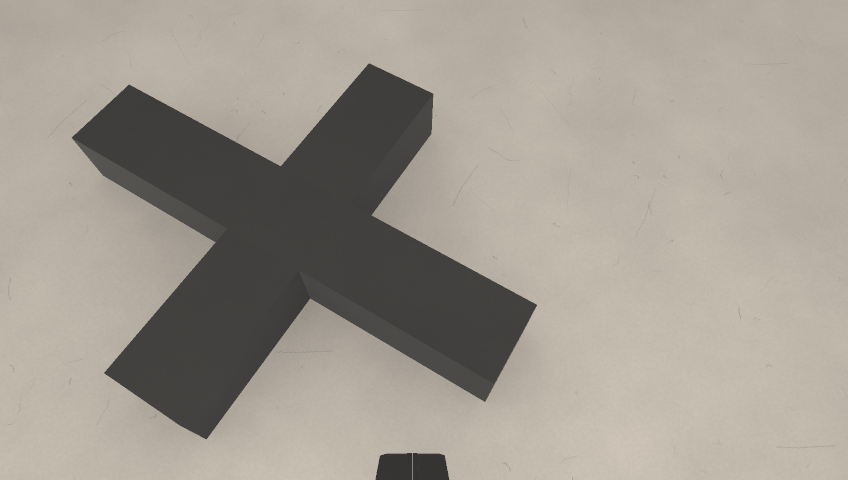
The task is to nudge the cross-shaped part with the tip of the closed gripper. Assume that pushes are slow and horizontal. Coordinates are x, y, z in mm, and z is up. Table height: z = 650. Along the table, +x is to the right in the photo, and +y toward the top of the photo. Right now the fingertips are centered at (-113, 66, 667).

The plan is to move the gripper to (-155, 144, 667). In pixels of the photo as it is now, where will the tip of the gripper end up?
(282, 201)

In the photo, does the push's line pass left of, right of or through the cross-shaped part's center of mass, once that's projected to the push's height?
Through it

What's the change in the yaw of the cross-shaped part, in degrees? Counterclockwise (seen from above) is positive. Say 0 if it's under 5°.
0

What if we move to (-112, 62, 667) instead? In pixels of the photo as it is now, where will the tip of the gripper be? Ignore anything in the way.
(414, 475)
